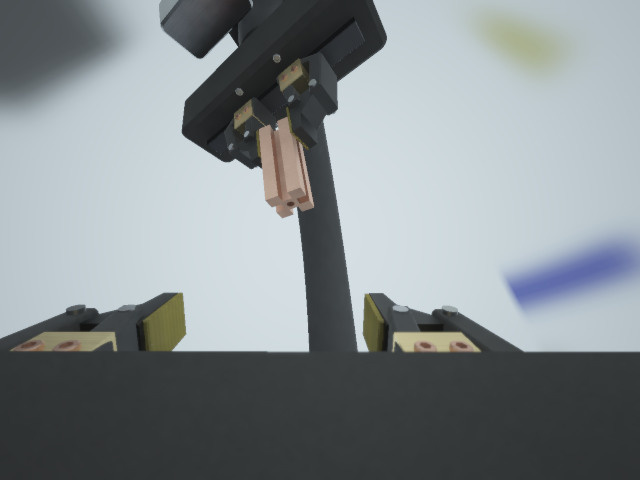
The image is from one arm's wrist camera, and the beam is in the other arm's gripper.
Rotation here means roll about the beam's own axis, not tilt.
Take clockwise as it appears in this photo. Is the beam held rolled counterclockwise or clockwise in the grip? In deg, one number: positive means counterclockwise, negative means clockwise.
-15
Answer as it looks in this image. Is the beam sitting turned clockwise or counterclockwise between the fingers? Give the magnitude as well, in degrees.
15° clockwise
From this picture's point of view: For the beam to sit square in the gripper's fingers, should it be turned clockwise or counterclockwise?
counterclockwise
